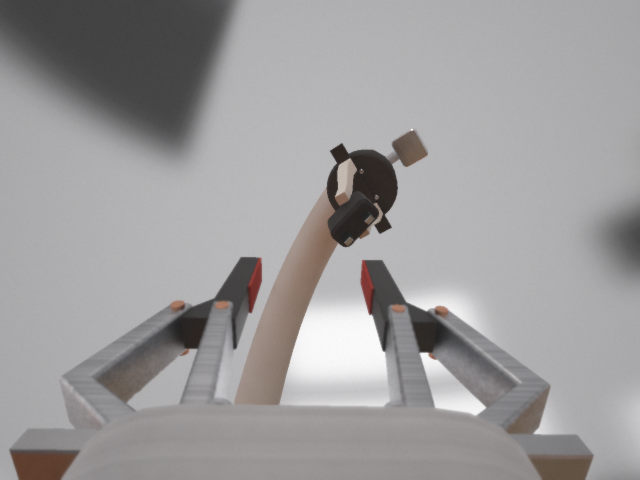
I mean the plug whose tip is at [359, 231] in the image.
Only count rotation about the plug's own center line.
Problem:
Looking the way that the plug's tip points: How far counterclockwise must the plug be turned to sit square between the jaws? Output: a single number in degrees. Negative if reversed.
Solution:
16
